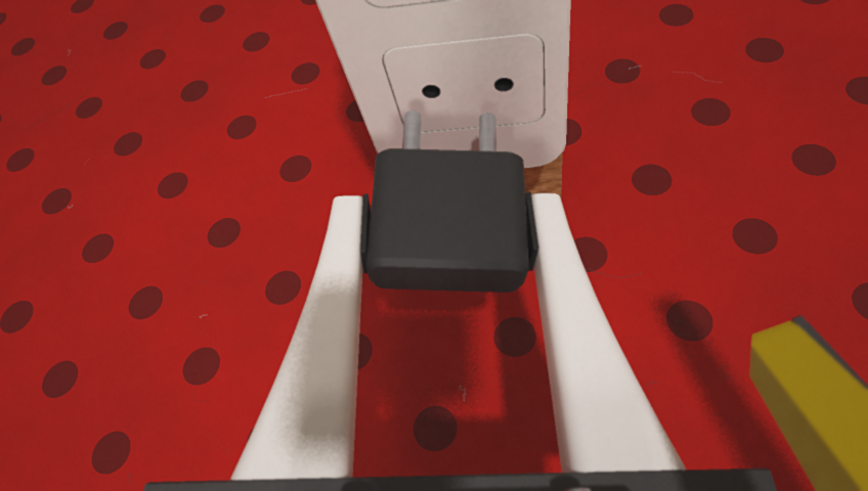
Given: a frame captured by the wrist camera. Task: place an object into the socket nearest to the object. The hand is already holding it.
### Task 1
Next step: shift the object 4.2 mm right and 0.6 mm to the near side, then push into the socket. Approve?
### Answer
No. Tilt the object's back end 2° to the near side, pivoting on its leading end. Roll it 10° counterclockwise, as seen from its back end. Then make that move, and push it straight in.
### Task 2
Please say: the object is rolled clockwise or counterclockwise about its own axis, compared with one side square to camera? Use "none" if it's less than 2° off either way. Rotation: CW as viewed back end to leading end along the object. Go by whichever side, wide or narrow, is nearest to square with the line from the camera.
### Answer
none
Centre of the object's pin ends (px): [450, 115]
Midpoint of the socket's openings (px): [467, 88]
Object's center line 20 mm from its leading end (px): [448, 181]
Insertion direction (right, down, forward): [0.04, -0.87, 0.49]
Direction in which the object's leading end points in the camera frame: [0.03, -0.89, 0.46]
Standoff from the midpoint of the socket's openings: 9.0 mm
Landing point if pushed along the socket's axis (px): [451, 89]
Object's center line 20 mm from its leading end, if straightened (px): [448, 179]
